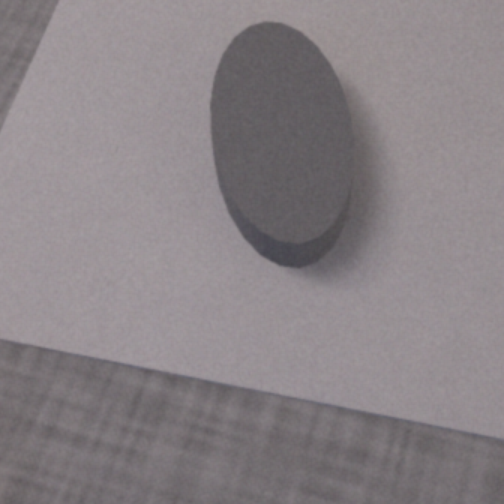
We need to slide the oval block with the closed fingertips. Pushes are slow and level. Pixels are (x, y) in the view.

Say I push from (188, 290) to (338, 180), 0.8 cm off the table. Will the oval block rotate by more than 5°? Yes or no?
Yes
